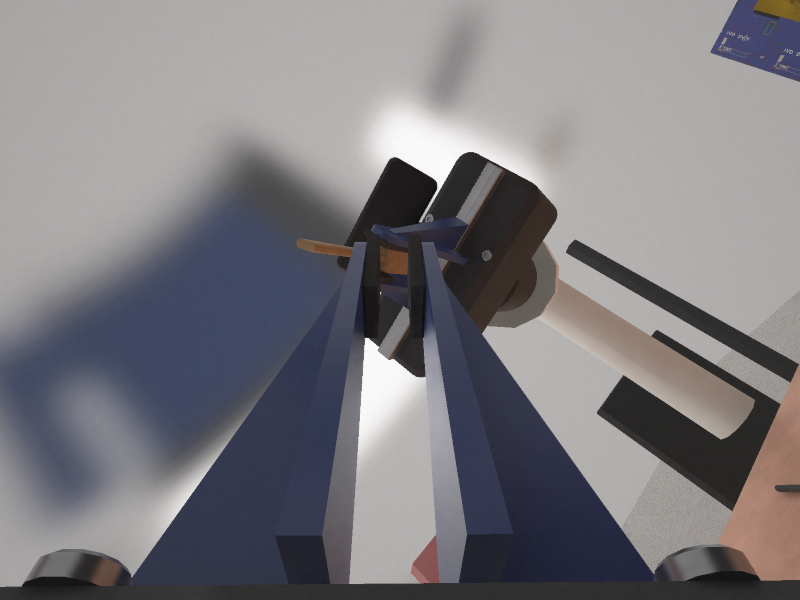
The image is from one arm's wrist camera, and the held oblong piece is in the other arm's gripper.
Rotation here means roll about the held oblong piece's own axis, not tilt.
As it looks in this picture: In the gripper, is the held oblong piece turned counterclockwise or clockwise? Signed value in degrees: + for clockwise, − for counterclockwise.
-15
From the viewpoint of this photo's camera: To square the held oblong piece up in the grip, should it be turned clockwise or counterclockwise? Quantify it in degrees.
clockwise, 15°
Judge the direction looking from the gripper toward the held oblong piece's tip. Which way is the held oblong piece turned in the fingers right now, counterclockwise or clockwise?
clockwise
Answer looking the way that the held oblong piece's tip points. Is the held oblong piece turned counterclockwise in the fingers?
no
